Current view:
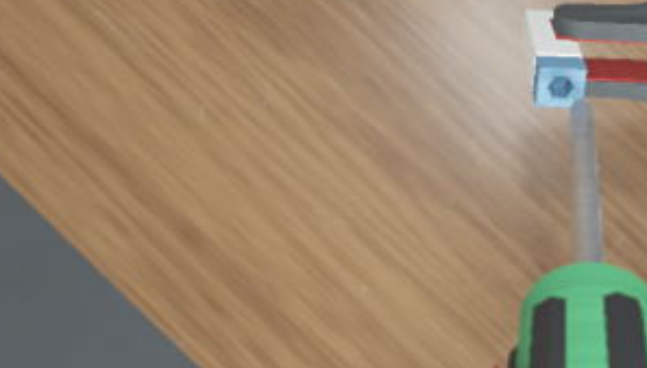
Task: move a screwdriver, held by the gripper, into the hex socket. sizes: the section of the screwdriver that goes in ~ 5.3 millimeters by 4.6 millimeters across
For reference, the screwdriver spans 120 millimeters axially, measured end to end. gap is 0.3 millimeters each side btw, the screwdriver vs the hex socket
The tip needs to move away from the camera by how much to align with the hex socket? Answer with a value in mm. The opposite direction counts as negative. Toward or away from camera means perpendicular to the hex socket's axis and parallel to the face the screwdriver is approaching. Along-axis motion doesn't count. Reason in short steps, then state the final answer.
Tip at (581, 107), hex socket at (561, 88)
Gap along the axis ≈ 4.1 mm
Pushed straight in, it lands at (578, 99)
Its miss has a component of 14.9 px farther from the camera
Scale that way ≈ 3.73 px/mm
Offset = 14.9 / 3.73 = 4.0 mm
Answer: -4.0
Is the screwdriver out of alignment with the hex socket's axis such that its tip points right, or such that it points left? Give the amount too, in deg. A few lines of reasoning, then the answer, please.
Tip at (581, 107)
50 mm back along its center line: (587, 233)
If it were straight, that would be at (625, 242)
The difference has a component of 33.9 px left
At about 5.75 px/mm, that's 33.9 / 5.75 = 5.9 mm
Its rear end leans asin(5.9 / 50) = 7° that way, so its tip points right
Answer: Right, 7 degrees
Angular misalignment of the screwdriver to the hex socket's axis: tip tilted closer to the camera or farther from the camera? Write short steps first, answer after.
Tip at (581, 107)
50 mm back along its center line: (587, 233)
If it were straight, that would be at (625, 242)
The difference has a component of 17.3 px closer to the camera
At about 4.64 px/mm, that's 17.3 / 4.64 = 3.7 mm
Its rear end leans asin(3.7 / 50) = 4° that way, so its tip points farther from the camera
Answer: Farther
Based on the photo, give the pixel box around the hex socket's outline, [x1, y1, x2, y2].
[549, 78, 573, 98]
